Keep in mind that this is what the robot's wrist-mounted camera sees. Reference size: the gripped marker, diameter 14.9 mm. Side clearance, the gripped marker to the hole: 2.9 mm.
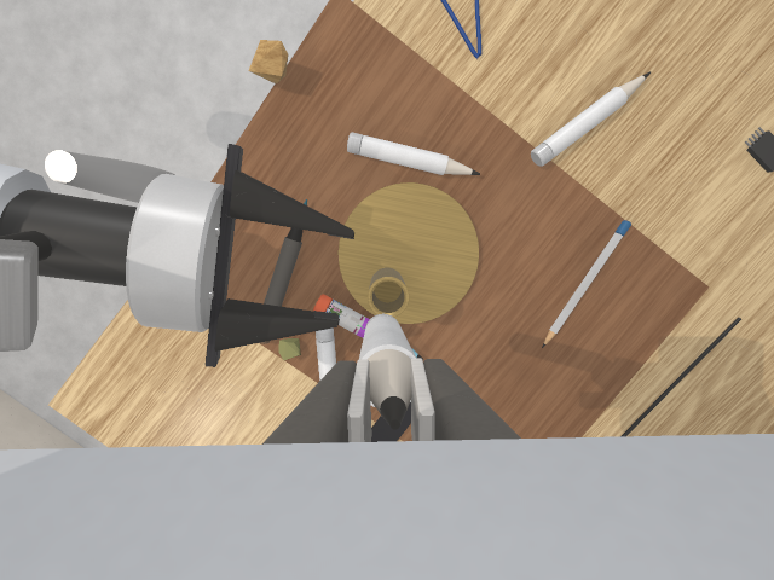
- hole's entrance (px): x=388, y=297
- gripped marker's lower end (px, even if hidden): x=383, y=331
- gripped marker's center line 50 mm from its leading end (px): x=385, y=353
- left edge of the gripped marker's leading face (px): x=367, y=331
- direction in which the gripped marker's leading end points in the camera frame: [-0.03, -0.03, 1.00]
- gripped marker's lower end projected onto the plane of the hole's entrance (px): x=382, y=298

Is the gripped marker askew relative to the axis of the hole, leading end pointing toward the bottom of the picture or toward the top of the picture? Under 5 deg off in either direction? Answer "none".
down

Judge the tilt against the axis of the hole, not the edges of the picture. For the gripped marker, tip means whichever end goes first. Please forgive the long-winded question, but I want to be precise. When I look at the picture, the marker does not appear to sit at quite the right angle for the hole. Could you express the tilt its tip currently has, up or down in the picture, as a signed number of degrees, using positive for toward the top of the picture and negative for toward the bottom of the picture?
-6.5°

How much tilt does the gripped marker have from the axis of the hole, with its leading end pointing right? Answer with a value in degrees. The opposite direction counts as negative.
-0.9
